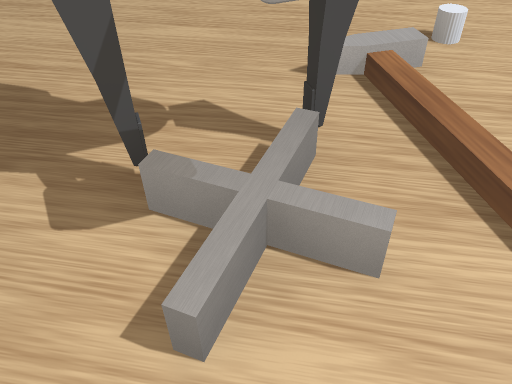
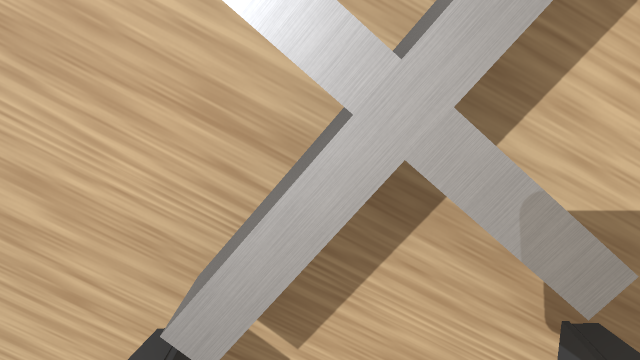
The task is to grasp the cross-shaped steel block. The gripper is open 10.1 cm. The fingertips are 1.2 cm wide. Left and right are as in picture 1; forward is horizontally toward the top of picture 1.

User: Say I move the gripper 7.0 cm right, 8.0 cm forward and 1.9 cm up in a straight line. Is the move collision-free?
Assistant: Yes.
